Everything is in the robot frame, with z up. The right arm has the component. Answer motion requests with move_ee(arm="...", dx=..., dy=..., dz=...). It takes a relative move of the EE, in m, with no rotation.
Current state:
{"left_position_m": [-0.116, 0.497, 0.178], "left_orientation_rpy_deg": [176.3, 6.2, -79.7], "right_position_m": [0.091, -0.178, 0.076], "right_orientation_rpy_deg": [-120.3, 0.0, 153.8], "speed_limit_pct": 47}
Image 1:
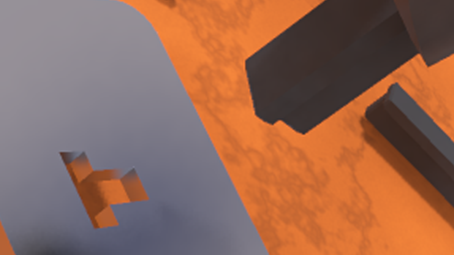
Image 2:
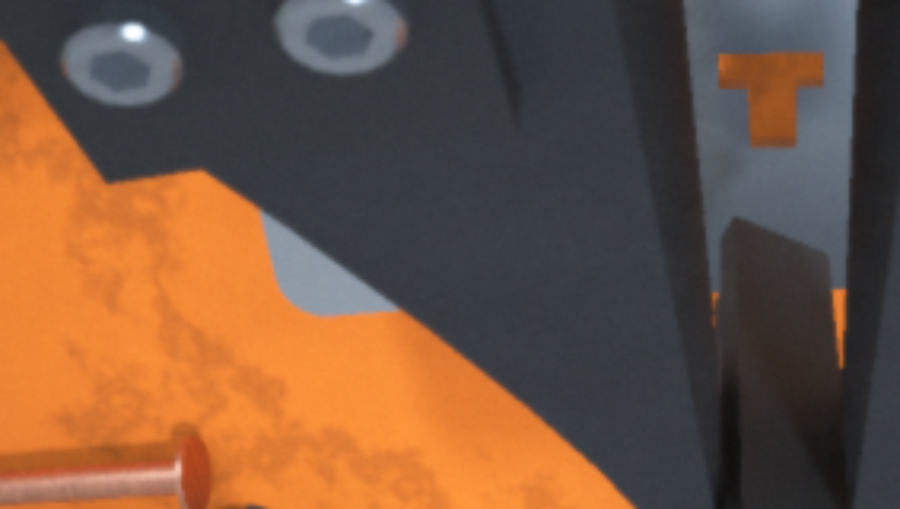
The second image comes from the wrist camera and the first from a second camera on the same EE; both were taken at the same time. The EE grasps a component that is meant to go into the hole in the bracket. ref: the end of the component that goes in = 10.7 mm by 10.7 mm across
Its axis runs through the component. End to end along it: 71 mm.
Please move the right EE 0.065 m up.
move_ee(arm="right", dx=0.000, dy=0.000, dz=0.065)
